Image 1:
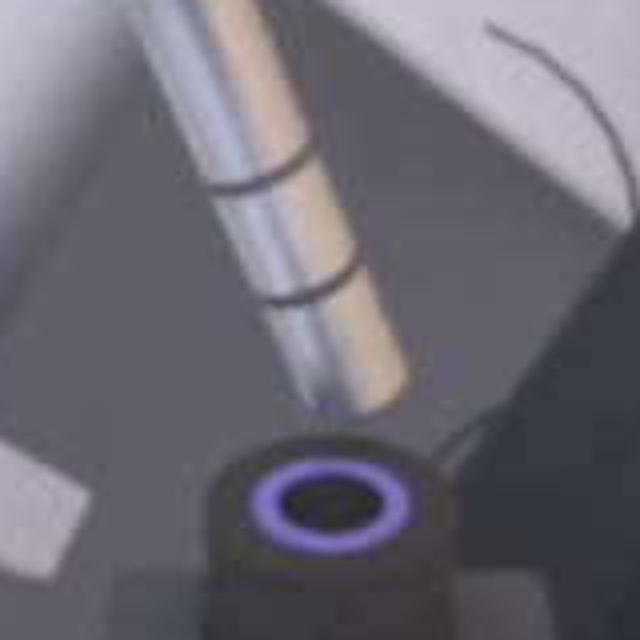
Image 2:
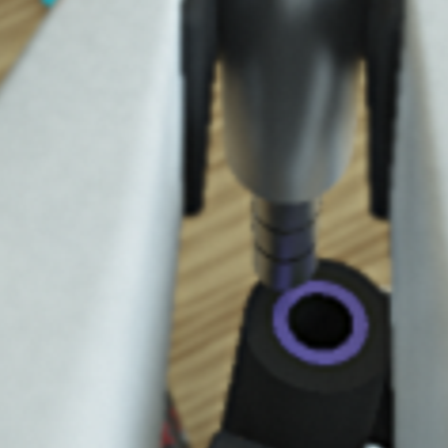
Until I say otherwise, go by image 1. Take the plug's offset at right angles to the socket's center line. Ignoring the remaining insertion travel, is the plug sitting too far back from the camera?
Yes.
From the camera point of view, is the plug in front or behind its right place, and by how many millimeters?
Behind, 5 mm
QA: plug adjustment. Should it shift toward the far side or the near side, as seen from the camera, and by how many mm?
Near side, 5 mm
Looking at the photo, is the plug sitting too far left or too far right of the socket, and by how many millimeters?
Too far right, 2 mm
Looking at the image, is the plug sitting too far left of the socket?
No
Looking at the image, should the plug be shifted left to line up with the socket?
Yes
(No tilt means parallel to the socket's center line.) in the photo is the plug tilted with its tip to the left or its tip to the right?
right
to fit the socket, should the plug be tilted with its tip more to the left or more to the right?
left
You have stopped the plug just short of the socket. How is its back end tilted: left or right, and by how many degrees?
Left, 21°
